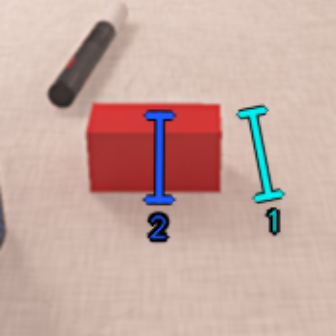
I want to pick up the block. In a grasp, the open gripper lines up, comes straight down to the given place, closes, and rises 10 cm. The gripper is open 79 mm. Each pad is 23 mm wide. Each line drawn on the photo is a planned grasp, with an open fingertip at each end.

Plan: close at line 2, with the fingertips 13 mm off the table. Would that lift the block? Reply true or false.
true
